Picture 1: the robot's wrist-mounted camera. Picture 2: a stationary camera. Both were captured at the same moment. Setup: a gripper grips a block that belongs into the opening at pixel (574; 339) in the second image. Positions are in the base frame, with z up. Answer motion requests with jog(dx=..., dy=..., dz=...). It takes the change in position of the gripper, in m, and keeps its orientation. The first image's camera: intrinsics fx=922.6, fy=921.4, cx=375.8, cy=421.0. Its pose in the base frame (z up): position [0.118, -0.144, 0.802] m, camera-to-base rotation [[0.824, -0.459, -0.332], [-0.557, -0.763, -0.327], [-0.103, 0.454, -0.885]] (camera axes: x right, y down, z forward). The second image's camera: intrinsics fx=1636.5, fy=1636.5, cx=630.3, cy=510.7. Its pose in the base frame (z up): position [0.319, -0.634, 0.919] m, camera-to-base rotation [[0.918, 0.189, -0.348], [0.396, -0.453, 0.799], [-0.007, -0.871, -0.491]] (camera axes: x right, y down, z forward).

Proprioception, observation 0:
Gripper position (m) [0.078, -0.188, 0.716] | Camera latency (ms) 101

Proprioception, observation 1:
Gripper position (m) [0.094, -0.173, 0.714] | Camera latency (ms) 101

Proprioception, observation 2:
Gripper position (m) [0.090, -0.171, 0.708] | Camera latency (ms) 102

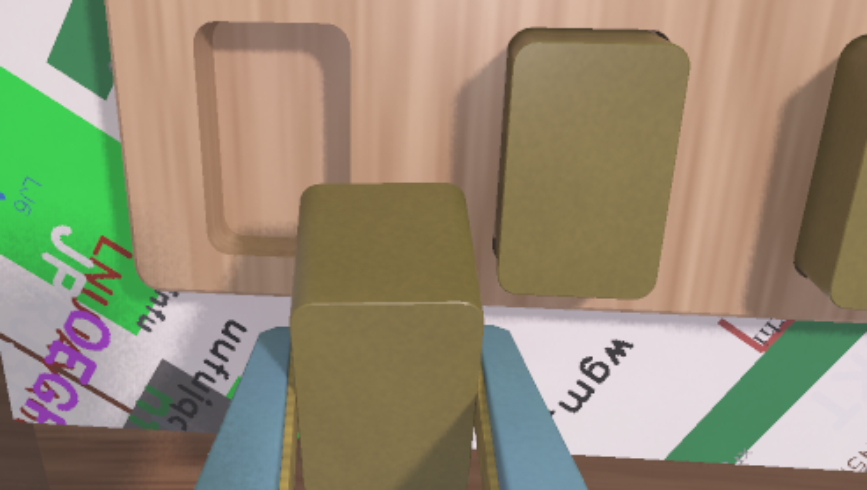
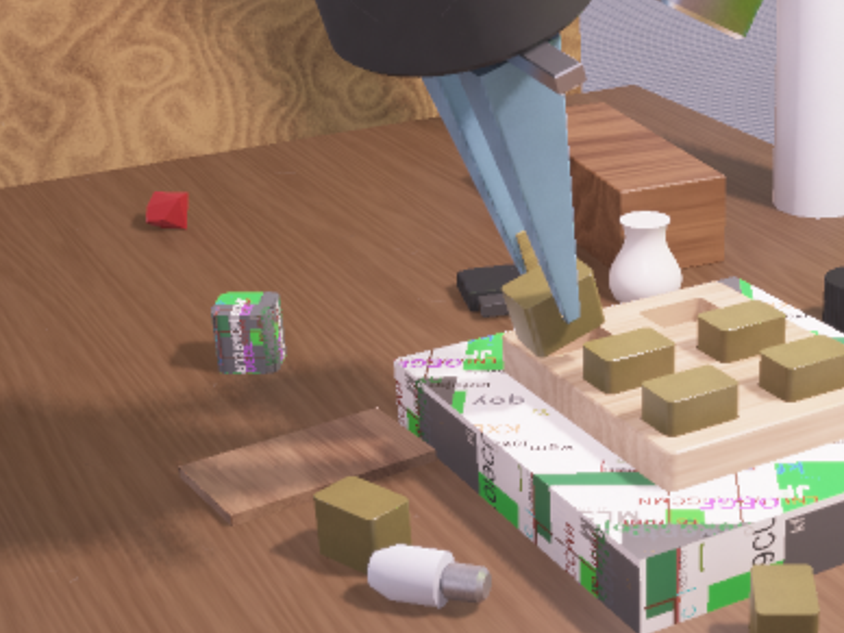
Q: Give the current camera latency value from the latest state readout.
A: 102 ms
